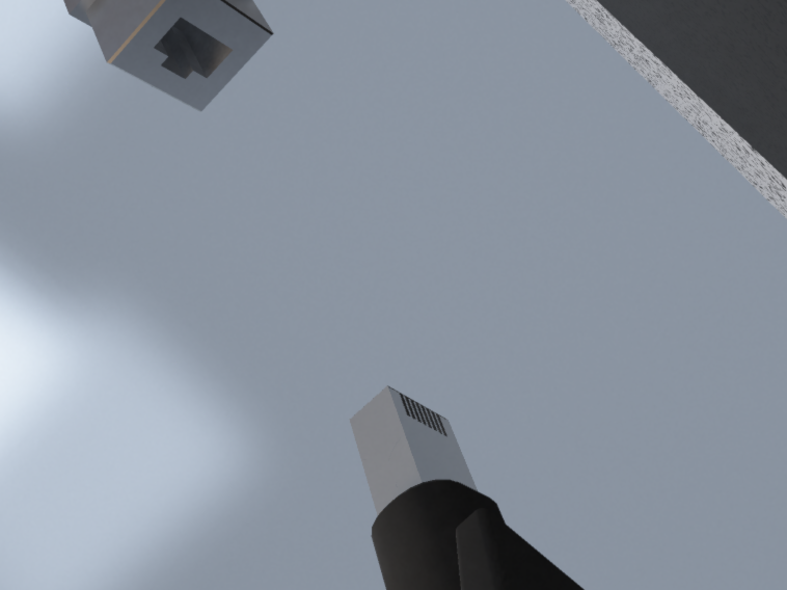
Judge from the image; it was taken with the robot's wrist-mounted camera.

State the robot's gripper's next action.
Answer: Tilt the held part's rear end 7° right and 16° to the far side, pivoting on its tip. Move the held part 1.3 mm left and 2.7 mm to the near side. Then push it straight in.
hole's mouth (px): (194, 48)
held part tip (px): (399, 418)
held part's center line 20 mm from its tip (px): (449, 558)
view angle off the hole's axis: 38°
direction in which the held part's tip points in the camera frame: [-0.28, -0.56, 0.78]
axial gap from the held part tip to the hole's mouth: 78.0 mm
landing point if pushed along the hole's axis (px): (206, 56)
